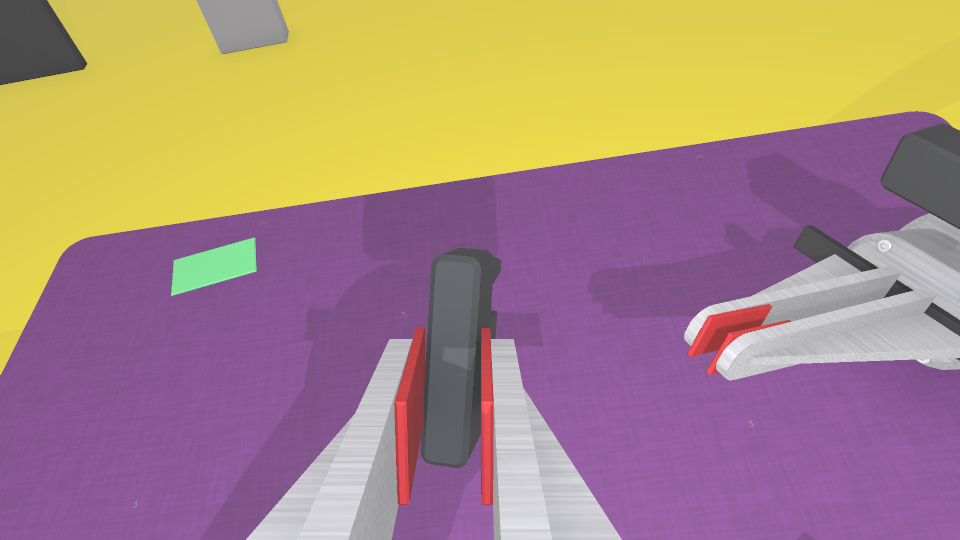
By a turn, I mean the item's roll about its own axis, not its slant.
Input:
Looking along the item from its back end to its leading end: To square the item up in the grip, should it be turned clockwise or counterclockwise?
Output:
counterclockwise
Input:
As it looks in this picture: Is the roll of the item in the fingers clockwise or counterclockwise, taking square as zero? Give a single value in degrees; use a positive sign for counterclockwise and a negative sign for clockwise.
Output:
-4
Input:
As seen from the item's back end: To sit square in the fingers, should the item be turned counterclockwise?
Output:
yes
